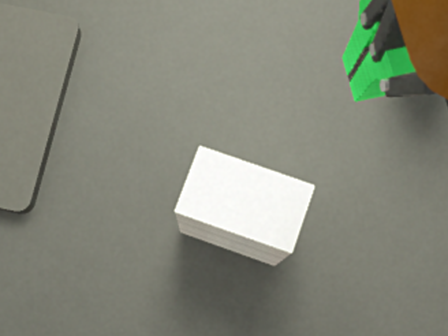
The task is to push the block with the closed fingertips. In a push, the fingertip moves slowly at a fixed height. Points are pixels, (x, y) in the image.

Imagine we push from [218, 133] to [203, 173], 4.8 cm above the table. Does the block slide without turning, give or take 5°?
No.
